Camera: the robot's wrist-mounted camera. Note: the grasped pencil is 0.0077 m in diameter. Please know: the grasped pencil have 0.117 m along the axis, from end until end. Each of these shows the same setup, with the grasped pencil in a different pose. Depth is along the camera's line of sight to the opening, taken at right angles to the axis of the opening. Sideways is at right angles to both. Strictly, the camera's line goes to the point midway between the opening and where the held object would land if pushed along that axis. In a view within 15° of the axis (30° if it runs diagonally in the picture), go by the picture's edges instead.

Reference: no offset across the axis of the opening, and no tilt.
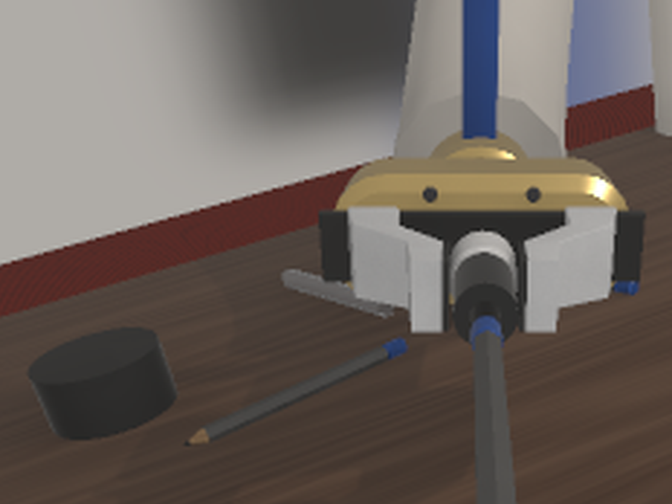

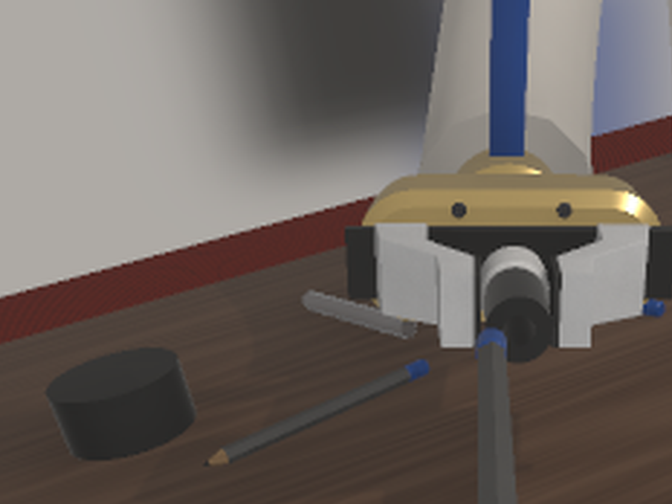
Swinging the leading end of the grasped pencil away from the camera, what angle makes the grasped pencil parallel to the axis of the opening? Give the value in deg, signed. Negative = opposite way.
0

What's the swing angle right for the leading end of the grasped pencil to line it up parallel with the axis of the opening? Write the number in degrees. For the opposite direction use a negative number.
0

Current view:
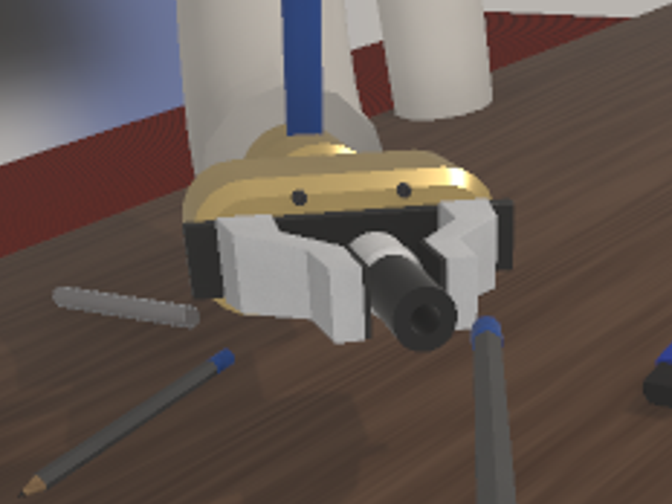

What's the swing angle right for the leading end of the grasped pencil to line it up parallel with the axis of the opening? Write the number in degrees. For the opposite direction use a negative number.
-19

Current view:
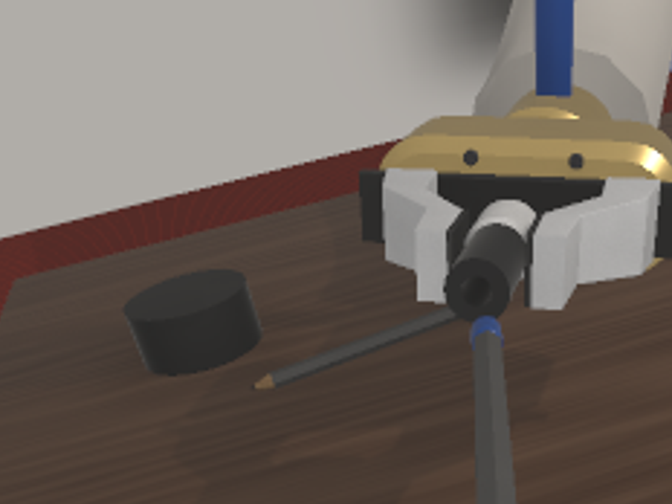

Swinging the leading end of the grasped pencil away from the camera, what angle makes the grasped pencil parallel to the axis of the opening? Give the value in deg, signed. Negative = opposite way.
-8

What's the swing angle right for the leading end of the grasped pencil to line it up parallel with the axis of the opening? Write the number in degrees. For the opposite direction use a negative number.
9

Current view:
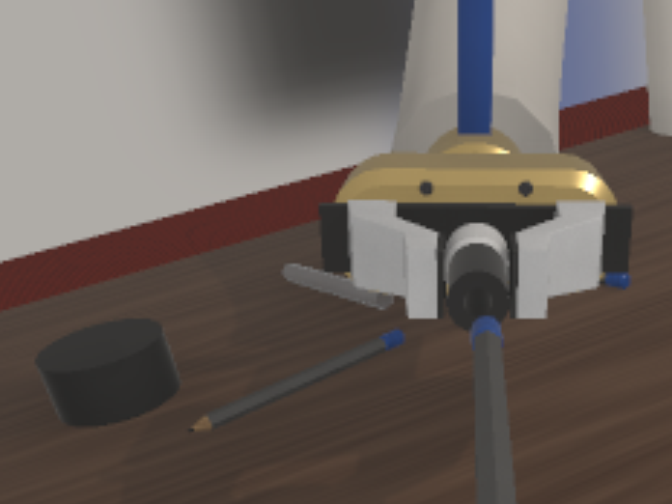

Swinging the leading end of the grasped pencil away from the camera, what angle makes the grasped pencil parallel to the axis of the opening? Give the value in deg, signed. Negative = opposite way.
0

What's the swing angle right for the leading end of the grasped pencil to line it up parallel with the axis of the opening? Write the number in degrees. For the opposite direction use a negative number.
0

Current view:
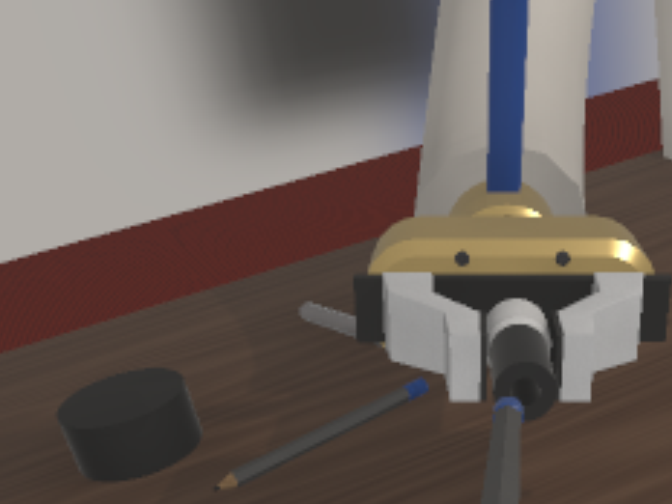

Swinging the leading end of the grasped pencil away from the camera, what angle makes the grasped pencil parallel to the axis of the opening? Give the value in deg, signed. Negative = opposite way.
-12

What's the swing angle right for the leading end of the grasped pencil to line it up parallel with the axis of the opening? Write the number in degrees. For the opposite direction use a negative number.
-2

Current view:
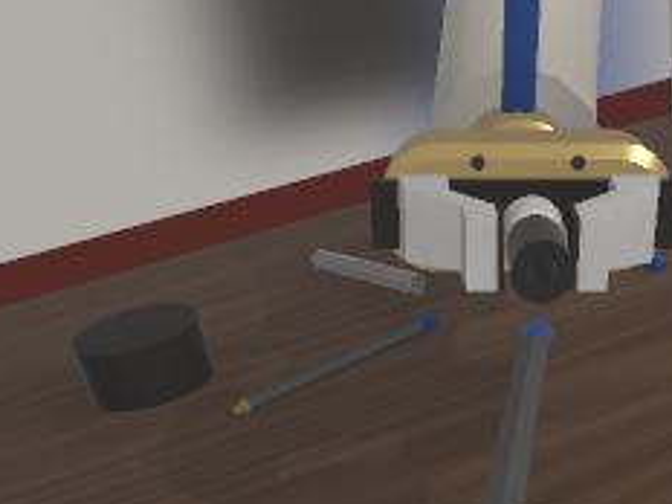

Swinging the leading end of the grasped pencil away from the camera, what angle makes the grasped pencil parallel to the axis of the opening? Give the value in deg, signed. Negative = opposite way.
-2

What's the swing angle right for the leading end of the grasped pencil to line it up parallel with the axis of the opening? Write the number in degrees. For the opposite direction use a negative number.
-7

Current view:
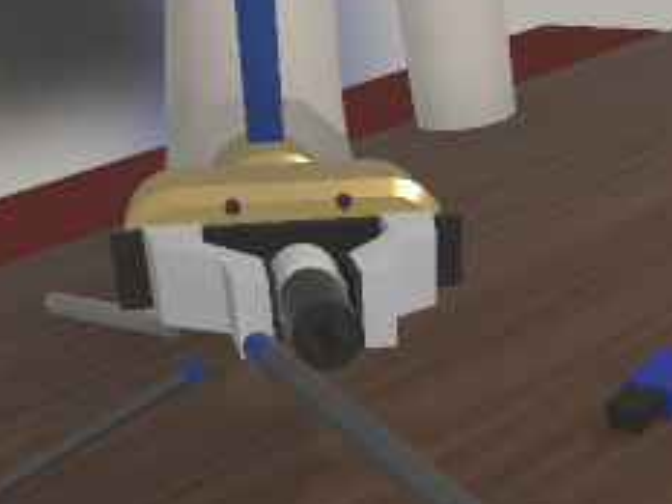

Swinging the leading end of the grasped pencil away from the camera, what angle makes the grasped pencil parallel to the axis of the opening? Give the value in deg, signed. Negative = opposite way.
4

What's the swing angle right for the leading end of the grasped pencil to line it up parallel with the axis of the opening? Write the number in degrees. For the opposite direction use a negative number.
16
